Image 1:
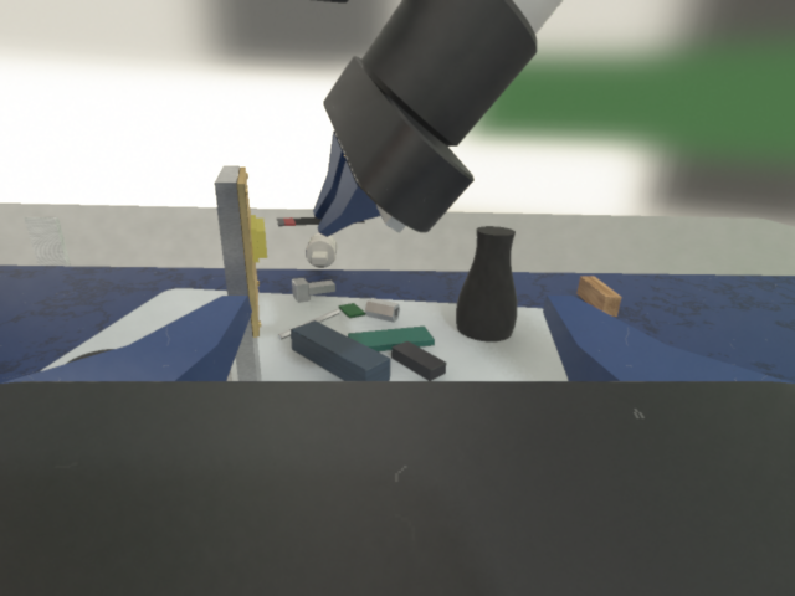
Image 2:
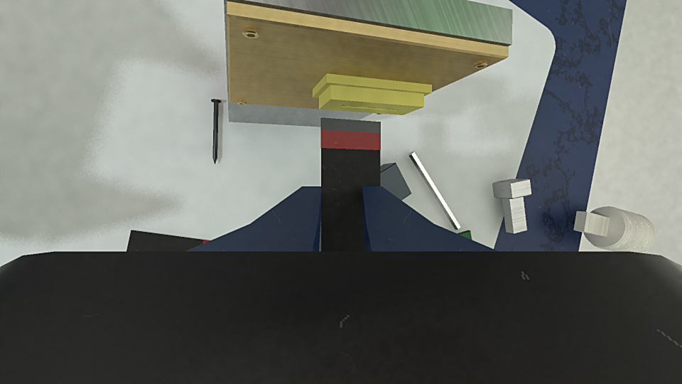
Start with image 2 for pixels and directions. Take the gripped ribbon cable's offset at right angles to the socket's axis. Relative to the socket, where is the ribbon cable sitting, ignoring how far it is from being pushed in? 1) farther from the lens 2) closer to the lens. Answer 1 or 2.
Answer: 2
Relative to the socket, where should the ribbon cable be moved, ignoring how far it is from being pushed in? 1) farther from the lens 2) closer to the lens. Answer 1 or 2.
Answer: 1
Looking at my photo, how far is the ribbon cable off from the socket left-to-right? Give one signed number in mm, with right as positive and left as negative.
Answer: -6.9 mm
